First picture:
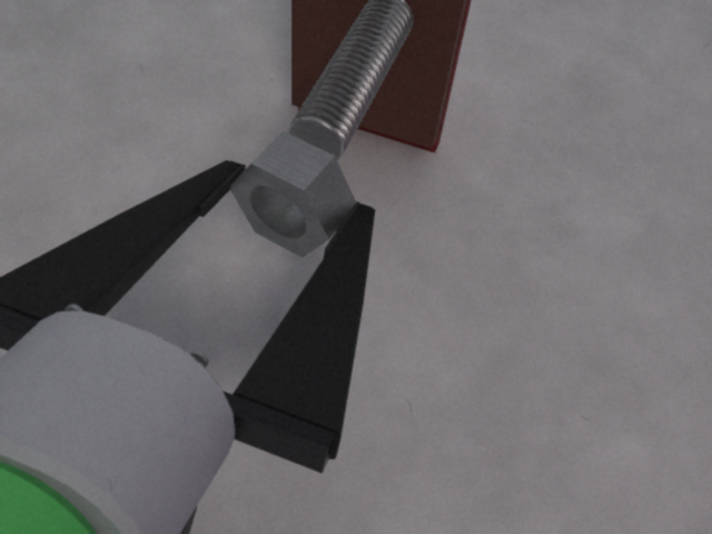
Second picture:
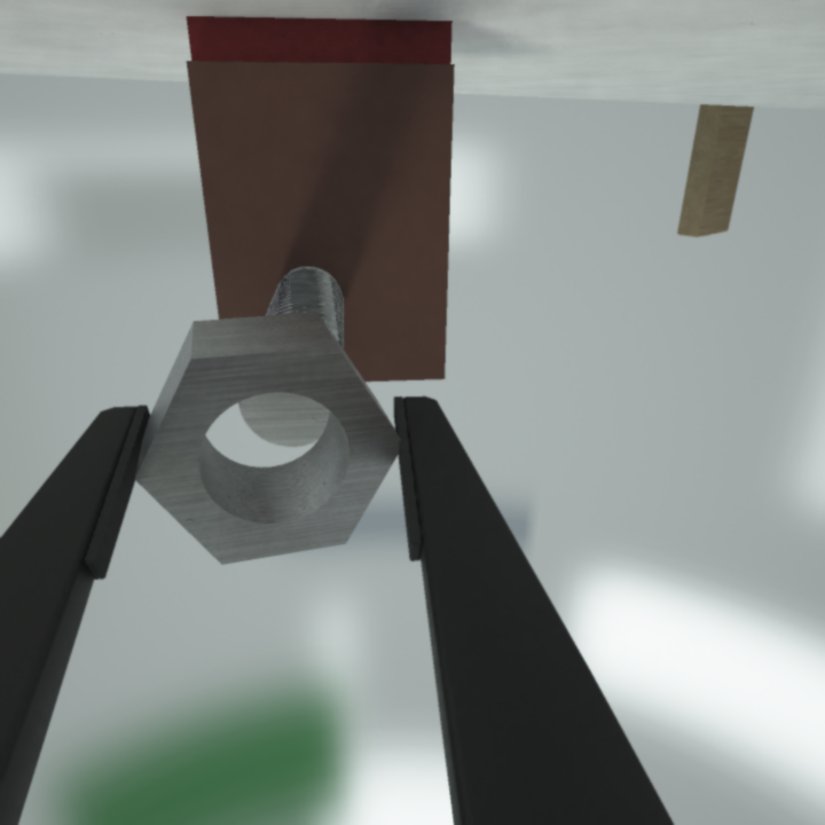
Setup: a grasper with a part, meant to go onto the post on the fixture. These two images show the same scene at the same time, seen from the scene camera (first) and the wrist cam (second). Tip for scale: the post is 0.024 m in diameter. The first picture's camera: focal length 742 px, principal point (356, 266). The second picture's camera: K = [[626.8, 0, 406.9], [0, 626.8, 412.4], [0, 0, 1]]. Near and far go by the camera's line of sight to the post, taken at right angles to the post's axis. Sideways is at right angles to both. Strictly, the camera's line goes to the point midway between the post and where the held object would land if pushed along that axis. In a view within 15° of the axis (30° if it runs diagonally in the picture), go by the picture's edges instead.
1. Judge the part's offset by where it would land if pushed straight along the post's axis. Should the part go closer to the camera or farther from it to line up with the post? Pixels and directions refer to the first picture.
Closer

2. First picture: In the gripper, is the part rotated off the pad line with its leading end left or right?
Right

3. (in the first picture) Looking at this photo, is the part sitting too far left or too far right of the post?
It's sitting too far right.

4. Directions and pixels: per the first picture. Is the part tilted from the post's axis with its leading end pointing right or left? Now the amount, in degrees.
10 degrees right
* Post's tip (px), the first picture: (315, 142)
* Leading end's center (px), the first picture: (308, 179)
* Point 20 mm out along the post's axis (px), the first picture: (294, 177)
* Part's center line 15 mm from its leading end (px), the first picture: (286, 203)
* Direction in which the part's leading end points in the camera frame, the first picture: [0.51, -0.67, 0.54]
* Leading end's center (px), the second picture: (266, 411)
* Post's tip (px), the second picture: (291, 402)
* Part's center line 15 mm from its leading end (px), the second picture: (273, 446)
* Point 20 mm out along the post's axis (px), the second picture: (283, 444)
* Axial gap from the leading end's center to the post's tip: 15 mm
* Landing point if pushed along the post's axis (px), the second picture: (273, 383)
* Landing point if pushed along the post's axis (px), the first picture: (322, 153)
